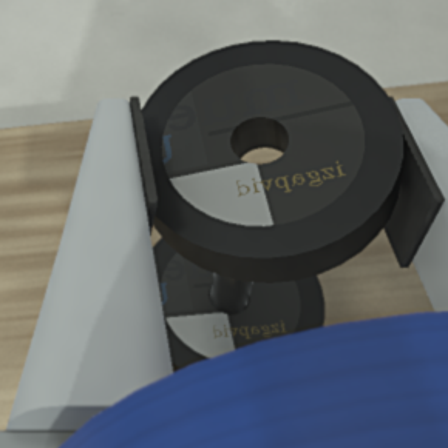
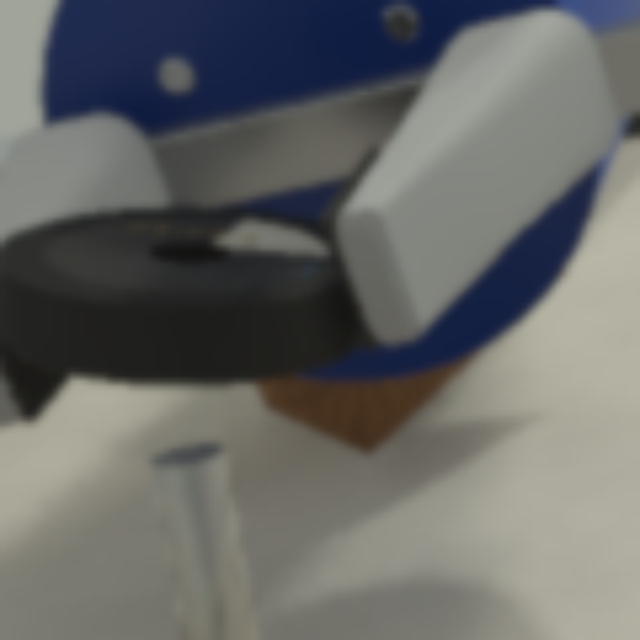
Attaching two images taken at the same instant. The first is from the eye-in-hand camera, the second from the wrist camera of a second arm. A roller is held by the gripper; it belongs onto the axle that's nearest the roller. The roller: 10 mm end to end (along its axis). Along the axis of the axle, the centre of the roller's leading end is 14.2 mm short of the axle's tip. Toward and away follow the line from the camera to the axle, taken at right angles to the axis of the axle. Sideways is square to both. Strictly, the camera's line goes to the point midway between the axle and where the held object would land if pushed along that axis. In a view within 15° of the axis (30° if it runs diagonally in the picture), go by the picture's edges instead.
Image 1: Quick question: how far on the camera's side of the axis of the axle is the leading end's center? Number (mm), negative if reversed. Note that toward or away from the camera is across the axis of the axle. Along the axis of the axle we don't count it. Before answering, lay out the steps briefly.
Image 1: leading end at (264, 170), axle at (255, 188)
Image 2: leading end at (189, 329), axle at (186, 455)
Let g be the gap along the axis, d the offset away from image 1's camera, and s the offset to the right in image 1
s ≈ 0.7 mm
In image 1 it looks 3.5 mm out along the axis: 0.53 g + 0.85 d = 3.5
In image 2 it looks 14.7 mm out along the axis: 0.97 g - 0.18 d + 0.18 s = 14.7
Solving: g = 14.2 mm, d = -4.7 mm
=> 4.7
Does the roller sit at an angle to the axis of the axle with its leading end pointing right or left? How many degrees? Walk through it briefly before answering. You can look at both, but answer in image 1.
Leading end at (264, 170)
10 mm back along its center line: (259, 138)
If it were straight, that would be at (272, 138)
The difference has a component of 12.6 px left
At about 6.32 px/mm, that's 12.6 / 6.32 = 2.0 mm
Its tail end leans asin(2.0 / 10) = 12° that way, so its leading end points right
=> right, 12 deg
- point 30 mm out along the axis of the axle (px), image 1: (278, 95)
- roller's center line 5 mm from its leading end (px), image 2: (189, 289)
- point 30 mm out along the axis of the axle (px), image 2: (141, 210)
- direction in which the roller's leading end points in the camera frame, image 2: [-0.09, 0.97, 0.24]
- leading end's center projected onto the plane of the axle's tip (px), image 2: (209, 442)
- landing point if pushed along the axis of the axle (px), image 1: (254, 210)
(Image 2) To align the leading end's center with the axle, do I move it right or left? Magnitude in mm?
left, 2.9 mm
